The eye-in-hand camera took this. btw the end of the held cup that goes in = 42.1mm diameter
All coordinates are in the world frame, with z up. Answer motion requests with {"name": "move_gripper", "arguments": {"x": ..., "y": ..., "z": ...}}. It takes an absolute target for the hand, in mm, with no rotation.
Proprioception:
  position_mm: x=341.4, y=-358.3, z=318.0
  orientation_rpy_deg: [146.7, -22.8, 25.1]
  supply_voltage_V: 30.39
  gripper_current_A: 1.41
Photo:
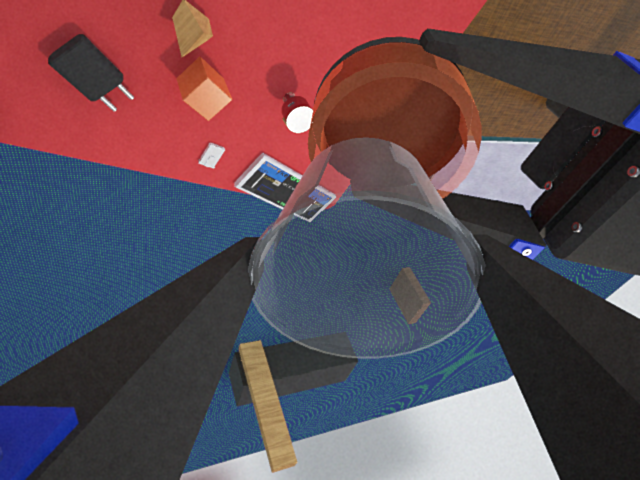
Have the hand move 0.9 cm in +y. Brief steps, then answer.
Now at x=341.4, y=-358.3, z=318.0
Move by x=0.0, y=9.0, z=0.0
x: 341.4 + 0.0 = 341.4
y: -358.3 + 9.0 = -349.3
z: 318.0 + 0.0 = 318.0
So: {"name": "move_gripper", "arguments": {"x": 341.4, "y": -349.3, "z": 318.0}}
